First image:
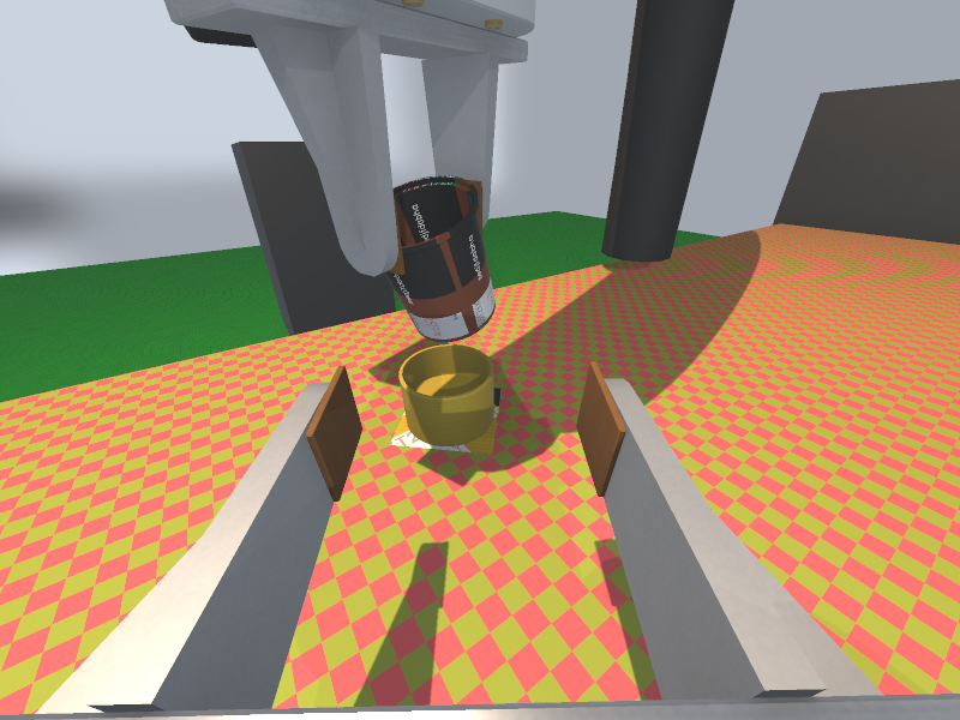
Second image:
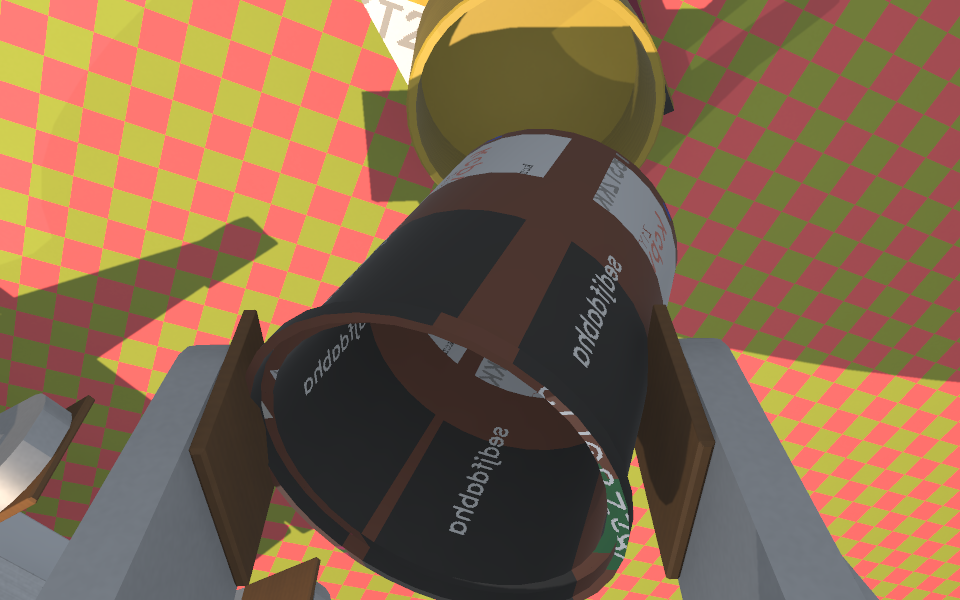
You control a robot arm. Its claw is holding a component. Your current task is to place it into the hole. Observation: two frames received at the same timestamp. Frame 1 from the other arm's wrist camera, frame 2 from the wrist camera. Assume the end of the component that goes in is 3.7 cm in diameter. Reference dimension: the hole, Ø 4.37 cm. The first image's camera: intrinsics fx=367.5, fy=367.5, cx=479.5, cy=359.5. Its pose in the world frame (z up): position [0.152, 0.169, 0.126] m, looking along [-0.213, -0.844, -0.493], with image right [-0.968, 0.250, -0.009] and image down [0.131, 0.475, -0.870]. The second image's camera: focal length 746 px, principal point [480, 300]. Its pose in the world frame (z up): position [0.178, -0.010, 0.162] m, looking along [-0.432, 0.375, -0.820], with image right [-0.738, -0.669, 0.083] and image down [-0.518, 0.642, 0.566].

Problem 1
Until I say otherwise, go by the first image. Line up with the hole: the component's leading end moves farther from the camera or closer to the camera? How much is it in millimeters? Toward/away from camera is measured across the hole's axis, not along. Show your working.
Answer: The first image: leading end at [454, 309], hole at [446, 368]
The second image: leading end at [552, 244], hole at [535, 113]
Let g be the gap along the axis, d the offset away from the first image's camera, and s the offset to the right in the first image
s ≈ 5.5 mm
In the first image it looks 25.4 mm out along the axis: 0.82 g + 0.57 d - 0.01 s = 25.4
In the second image it looks -1.2 mm across the axis (right is positive): 0.9 d + 0.44 s = -1.2
Solving: g = 33.8 mm, d = -4.0 mm
Final answer: farther, 4.0 mm
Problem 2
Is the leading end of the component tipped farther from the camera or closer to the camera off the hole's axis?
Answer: farther
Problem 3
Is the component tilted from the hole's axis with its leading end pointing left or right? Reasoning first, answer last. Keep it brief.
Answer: Leading end at [454, 309]
30 mm back along its center line: [432, 253]
If it were straight, that would be at [449, 240]
The difference has a component of 17.6 px left
At about 2.61 px/mm, that's 17.6 / 2.61 = 6.7 mm
Its back end leans asin(6.7 / 30) = 13° that way, so its leading end points right
Final answer: right
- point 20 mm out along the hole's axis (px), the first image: [443, 333]
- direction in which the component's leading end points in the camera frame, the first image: [0.21, 0.60, 0.77]
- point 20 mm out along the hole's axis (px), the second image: [545, 162]
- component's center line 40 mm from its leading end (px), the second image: [452, 427]
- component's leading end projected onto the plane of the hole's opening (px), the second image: [535, 148]
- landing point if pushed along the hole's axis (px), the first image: [458, 372]
